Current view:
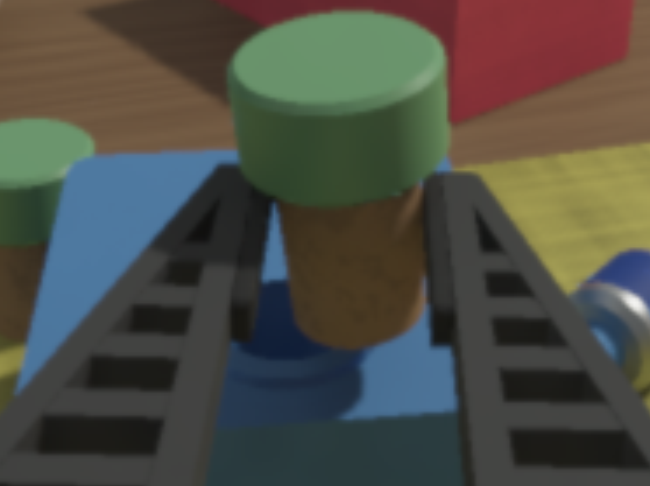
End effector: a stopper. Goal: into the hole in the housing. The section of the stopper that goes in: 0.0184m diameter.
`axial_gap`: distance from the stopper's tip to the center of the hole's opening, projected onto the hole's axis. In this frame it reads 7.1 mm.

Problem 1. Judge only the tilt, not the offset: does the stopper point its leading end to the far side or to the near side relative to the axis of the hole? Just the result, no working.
far side
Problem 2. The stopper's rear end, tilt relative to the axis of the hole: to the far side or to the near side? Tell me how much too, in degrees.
near side, 2 degrees
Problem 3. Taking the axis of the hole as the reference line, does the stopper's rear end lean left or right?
left
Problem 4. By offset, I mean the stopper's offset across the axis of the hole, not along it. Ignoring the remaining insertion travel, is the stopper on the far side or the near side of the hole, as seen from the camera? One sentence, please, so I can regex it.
It is on the near side.
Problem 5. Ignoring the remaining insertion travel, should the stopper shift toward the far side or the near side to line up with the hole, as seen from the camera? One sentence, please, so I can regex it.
It should shift toward the far side.
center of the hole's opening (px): [287, 317]
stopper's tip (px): [359, 304]
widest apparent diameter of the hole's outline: 135 px
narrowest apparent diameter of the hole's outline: 82 px
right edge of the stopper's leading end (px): [425, 298]
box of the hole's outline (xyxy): [219, 278, 354, 360]
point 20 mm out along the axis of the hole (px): [286, 191]
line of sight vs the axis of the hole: 54 degrees
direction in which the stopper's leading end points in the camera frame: [0.06, 0.90, 0.43]
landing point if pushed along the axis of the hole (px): [358, 348]
